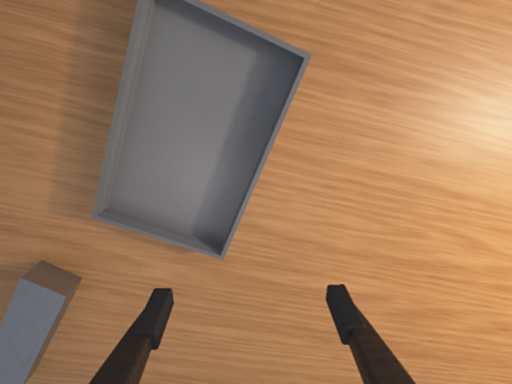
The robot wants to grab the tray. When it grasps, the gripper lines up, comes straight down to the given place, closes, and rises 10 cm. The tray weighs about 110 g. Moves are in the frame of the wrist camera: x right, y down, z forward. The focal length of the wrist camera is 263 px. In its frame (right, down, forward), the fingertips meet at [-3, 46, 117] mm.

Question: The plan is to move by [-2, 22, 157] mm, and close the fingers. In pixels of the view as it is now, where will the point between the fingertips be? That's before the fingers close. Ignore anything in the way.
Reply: [251, 256]

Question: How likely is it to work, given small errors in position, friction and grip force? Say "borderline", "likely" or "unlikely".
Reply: unlikely

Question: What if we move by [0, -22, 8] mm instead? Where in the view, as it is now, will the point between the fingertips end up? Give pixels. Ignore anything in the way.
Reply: [250, 242]

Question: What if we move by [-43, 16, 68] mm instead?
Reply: [192, 279]
